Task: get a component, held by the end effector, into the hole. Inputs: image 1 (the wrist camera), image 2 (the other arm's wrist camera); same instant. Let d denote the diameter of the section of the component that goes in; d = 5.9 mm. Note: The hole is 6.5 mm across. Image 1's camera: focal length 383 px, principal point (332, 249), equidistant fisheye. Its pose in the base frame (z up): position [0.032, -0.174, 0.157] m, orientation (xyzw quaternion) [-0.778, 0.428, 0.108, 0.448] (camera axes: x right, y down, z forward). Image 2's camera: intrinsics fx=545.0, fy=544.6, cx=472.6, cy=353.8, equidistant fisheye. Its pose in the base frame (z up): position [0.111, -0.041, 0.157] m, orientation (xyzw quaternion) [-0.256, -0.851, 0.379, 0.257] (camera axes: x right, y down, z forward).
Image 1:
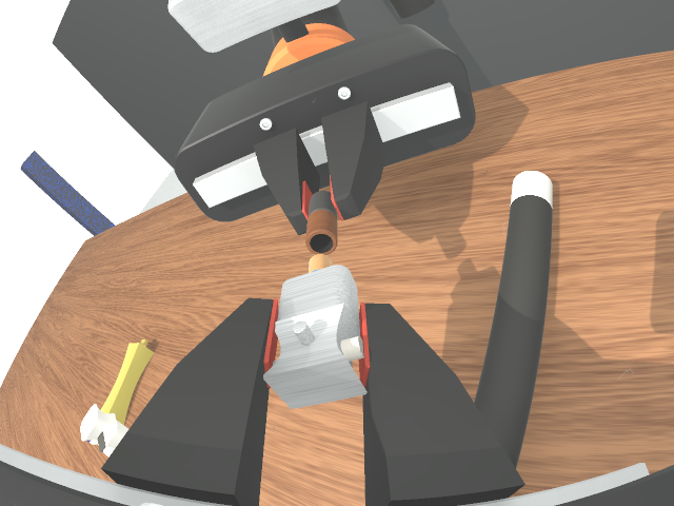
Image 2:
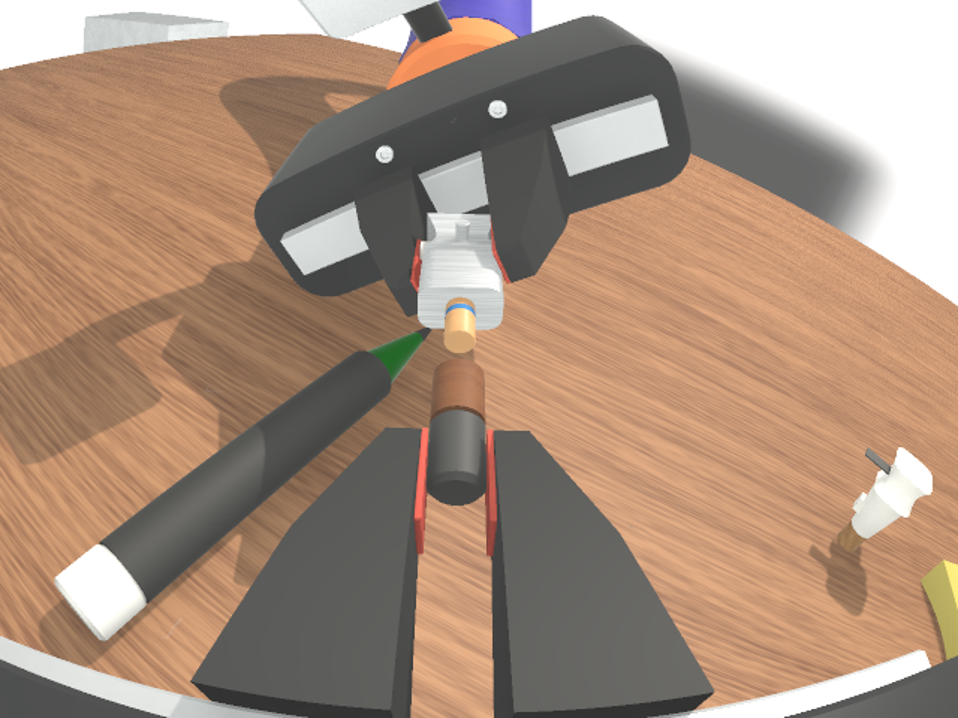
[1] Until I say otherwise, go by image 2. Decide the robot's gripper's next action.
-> It's lined up and straight, so guide it straight in.
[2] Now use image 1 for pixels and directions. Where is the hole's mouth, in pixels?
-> (321, 243)
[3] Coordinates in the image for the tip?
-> (320, 262)
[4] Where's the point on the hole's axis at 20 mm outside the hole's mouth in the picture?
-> (319, 292)
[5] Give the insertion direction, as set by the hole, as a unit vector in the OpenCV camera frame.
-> [0.00, -0.59, 0.81]
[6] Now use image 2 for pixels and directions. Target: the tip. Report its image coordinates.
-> (459, 342)
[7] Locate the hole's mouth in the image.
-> (458, 375)
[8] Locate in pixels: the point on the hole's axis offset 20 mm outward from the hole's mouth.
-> (460, 304)
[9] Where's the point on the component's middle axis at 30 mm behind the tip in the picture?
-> (461, 253)
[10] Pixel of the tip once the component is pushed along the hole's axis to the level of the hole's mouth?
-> (458, 375)
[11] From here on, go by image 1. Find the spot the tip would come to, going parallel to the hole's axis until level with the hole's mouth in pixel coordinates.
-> (321, 243)
